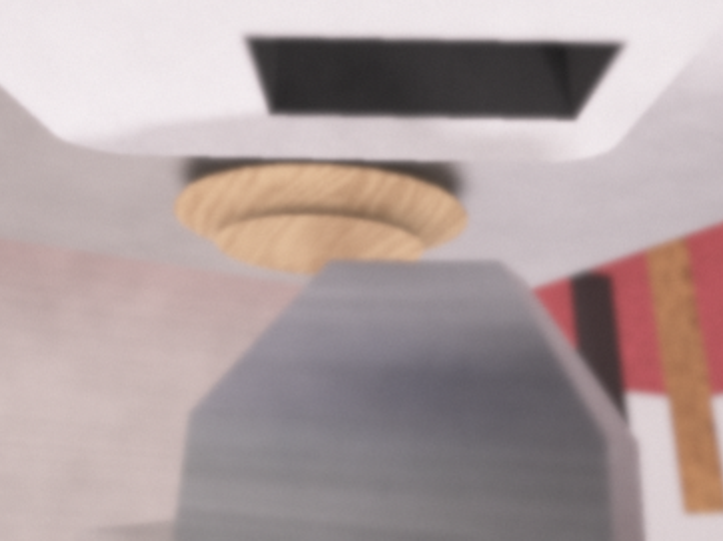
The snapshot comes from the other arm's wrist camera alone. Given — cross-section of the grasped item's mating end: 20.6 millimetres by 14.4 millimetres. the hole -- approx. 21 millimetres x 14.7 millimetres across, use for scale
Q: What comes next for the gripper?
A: Roll the grasped item 19° clockwise, as seen from its back end. Then guide it straight in.
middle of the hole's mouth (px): (427, 82)
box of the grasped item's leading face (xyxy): [329, 259, 524, 279]
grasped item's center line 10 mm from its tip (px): (424, 471)
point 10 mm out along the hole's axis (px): (429, 248)
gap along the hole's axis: 11.2 mm
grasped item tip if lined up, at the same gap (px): (429, 269)
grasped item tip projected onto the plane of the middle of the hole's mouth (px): (427, 82)
